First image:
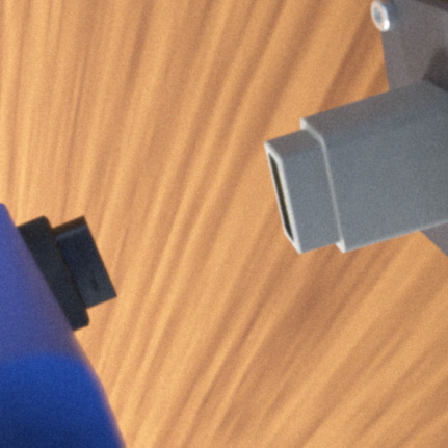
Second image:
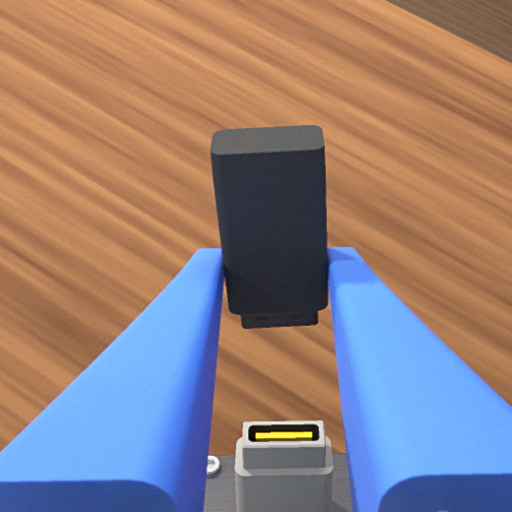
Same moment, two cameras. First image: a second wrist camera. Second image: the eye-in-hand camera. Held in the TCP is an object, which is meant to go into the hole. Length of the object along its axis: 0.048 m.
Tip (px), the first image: [101, 256]
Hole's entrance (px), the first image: [281, 198]
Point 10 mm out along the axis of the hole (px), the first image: [229, 213]
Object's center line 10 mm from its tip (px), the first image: [53, 275]
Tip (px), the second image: [279, 320]
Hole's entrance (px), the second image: [283, 432]
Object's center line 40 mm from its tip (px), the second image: [269, 172]
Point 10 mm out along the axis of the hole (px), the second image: [283, 403]
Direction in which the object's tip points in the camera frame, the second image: [0.05, 0.87, 0.49]
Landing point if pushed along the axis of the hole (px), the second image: [280, 432]
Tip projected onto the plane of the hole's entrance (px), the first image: [282, 201]
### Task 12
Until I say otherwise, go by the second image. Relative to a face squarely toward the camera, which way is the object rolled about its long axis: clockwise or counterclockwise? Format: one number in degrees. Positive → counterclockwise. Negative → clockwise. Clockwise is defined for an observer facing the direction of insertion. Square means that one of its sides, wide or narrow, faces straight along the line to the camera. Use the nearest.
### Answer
-2
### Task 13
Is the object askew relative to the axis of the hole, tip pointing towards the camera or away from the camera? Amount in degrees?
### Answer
Away, 5°
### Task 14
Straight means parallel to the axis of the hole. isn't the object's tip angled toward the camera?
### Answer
no
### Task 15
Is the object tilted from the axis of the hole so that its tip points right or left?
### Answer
Right
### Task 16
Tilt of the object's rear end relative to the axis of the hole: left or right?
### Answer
Left
